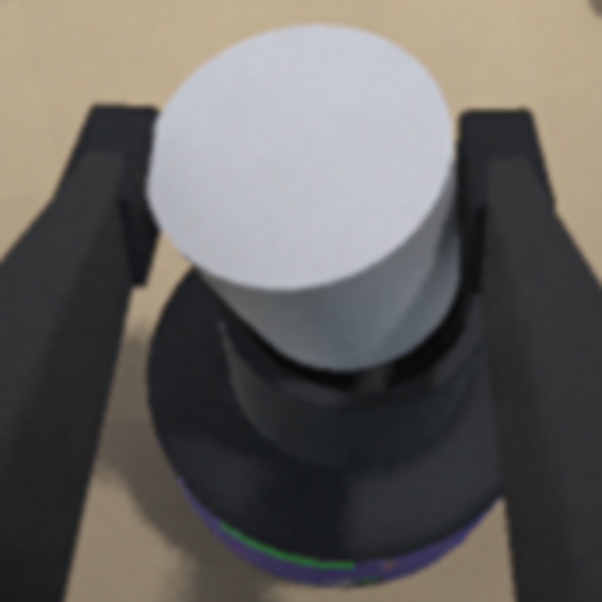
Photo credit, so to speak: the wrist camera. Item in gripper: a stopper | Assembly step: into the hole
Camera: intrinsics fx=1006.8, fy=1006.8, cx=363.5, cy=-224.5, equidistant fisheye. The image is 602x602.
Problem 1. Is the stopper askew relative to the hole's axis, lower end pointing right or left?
right

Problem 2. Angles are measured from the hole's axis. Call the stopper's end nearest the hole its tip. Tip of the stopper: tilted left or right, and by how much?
Right by 12°

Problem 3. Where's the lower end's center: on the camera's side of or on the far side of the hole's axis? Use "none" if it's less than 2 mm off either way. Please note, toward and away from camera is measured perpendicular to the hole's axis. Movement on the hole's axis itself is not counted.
none

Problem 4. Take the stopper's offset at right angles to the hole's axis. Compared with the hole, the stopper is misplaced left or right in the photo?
Left
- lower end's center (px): (349, 268)
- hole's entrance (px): (355, 282)
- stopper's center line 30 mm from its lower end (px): (298, 155)
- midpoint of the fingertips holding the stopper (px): (310, 156)
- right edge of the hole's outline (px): (475, 289)
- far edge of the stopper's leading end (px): (357, 176)
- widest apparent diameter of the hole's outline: 239 px
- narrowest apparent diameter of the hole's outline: 209 px
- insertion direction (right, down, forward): [-0.04, 0.79, 0.61]
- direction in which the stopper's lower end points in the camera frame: [0.17, 0.78, 0.60]
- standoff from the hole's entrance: 4.3 mm
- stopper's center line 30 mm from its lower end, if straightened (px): (358, 153)
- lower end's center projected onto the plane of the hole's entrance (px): (348, 281)
